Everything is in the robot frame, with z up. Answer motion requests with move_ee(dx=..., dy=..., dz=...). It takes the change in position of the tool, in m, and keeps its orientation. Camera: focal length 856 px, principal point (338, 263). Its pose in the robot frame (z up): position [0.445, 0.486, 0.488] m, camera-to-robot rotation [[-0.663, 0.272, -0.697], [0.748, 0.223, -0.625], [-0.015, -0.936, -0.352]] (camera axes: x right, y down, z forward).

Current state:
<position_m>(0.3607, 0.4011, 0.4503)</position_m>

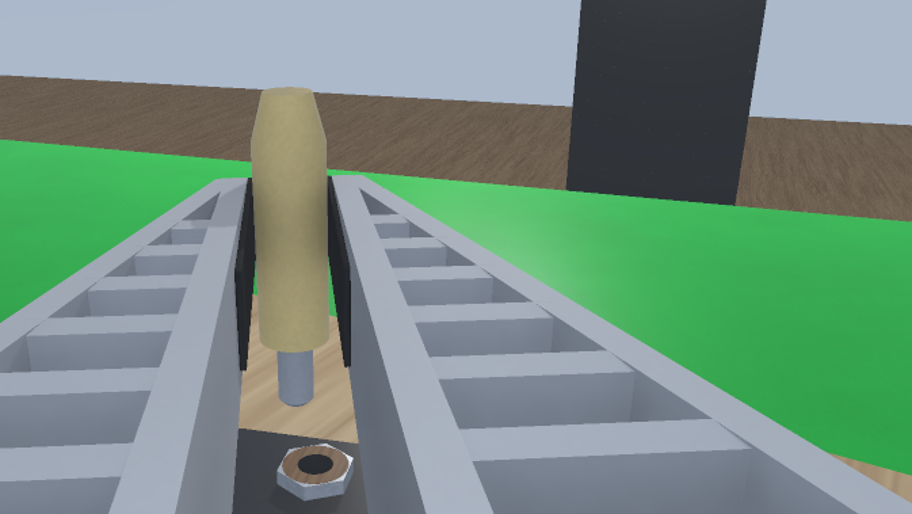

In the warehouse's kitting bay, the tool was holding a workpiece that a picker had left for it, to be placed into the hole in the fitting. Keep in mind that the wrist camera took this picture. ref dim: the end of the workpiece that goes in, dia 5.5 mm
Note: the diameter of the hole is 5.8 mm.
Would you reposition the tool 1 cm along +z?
move_ee(dx=0.0000, dy=0.0000, dz=0.0100)
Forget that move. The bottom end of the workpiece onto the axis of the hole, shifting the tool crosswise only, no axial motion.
move_ee(dx=-0.0015, dy=0.0022, dz=0.0000)
